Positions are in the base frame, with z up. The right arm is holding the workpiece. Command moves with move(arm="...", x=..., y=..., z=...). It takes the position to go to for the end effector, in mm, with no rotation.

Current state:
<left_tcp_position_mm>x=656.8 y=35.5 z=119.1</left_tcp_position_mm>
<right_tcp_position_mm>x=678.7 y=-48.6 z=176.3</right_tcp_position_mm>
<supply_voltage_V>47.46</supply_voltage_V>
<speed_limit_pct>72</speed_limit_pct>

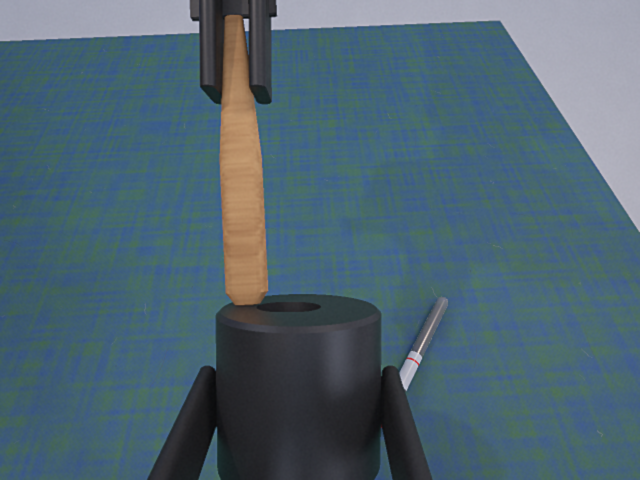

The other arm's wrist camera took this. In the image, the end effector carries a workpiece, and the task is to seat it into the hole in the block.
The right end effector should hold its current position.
move(arm="right", x=678.7, y=-48.6, z=176.3)
